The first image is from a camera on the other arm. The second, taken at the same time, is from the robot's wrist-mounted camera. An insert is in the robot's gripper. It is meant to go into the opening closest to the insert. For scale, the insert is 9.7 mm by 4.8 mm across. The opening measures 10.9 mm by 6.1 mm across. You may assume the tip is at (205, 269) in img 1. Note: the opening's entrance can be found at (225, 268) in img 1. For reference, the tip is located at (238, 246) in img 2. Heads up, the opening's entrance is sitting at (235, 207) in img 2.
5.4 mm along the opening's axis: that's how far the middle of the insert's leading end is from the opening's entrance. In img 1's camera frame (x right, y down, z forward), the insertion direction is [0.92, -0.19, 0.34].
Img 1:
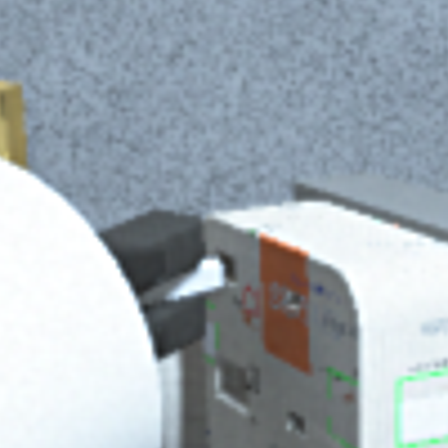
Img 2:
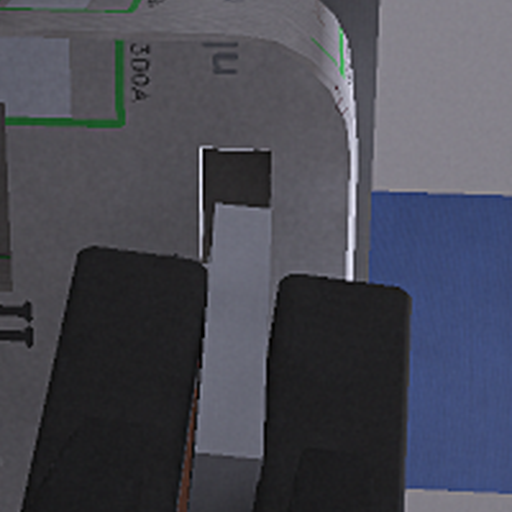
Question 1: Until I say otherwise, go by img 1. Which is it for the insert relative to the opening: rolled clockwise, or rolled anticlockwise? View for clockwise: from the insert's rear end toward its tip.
clockwise
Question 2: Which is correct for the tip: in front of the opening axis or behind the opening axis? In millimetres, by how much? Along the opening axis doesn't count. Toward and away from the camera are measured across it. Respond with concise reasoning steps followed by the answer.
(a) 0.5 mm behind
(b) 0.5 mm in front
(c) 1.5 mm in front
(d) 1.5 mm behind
Img 1: tip at (205, 269), opening at (225, 268)
Img 2: tip at (238, 246), opening at (235, 207)
Let g be the gap along the axis, d the offset away from img 1's camera, and s the offset downward in img 1
s ≈ -0.3 mm
In img 1 it looks 4.4 mm out along the axis: 0.93 g + 0.37 d = 4.4
In img 2 it looks 3.3 mm out along the axis: 0.39 g - 0.86 d + 0.34 s = 3.3
Solving: g = 5.3 mm, d = -1.5 mm
Answer: c
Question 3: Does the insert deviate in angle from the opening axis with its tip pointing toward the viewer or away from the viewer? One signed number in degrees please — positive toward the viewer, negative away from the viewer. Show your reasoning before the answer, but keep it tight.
If it were straight, the insert would be seen about 69° from end-on
It's seen about 48° from end-on
Its rear end leans 69 - 48 = 21° toward the viewer, so its tip points away from the viewer
Answer: -21
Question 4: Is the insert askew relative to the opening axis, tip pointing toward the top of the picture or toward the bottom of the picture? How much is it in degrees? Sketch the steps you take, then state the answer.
Tip at (205, 269)
10 mm back along its center line: (171, 278)
If it were straight, that would be at (162, 275)
The difference has a component of 3.5 px toward the bottom of the picture
At about 4.8 px/mm, that's 3.5 / 4.8 = 0.7 mm
Its rear end leans asin(0.7 / 10) = 4° that way, so its tip points toward the top of the picture
Answer: up, 4°
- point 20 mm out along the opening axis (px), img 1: (139, 280)
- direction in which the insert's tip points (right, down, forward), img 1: [0.71, -0.29, 0.64]
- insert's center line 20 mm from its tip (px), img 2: (226, 439)
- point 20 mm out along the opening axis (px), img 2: (218, 308)
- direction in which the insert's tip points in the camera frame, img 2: [0.07, -0.62, 0.78]
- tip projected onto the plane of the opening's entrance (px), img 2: (241, 221)
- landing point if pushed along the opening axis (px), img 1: (228, 266)
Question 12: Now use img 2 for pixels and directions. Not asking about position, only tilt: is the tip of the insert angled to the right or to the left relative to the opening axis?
left
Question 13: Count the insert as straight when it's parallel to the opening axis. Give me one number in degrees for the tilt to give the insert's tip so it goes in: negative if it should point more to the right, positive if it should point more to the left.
-4°
